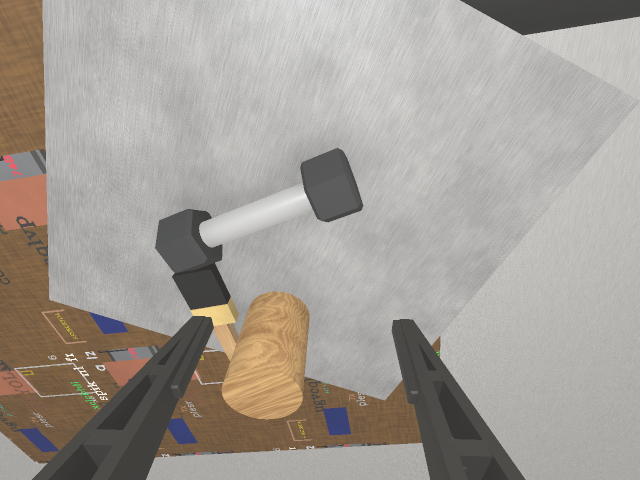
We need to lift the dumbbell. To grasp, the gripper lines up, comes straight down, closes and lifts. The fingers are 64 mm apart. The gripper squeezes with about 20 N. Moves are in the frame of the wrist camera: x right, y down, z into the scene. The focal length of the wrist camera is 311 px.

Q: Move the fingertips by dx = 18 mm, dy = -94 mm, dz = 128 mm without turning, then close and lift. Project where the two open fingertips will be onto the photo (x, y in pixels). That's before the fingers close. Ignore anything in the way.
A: (293, 156) and (376, 156)

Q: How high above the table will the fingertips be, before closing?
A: 23 mm

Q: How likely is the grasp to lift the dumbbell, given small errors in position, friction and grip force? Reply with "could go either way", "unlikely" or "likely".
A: unlikely
